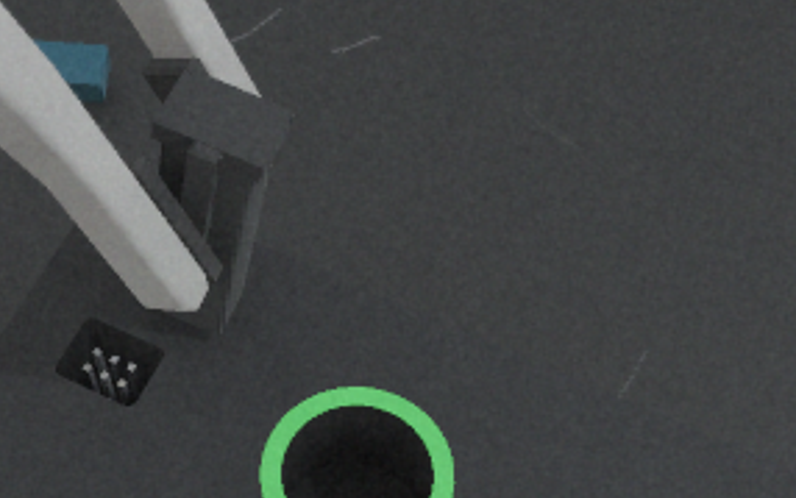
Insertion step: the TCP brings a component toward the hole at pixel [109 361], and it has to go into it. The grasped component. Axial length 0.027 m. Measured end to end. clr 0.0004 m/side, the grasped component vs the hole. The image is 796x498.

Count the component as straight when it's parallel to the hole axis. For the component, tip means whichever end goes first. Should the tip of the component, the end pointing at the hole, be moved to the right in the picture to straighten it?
Yes

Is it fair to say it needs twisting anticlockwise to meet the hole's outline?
No

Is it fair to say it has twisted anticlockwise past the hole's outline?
Yes

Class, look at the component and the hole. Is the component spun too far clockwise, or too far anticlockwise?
anticlockwise

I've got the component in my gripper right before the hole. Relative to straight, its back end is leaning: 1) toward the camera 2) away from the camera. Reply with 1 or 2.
2

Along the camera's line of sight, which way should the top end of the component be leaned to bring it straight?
Toward the camera

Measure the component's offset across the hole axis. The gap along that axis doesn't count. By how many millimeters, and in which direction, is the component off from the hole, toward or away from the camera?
4.5 mm away from the camera

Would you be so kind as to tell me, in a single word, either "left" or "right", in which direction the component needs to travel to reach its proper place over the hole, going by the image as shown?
left

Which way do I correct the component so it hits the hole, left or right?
left

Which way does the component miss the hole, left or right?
right
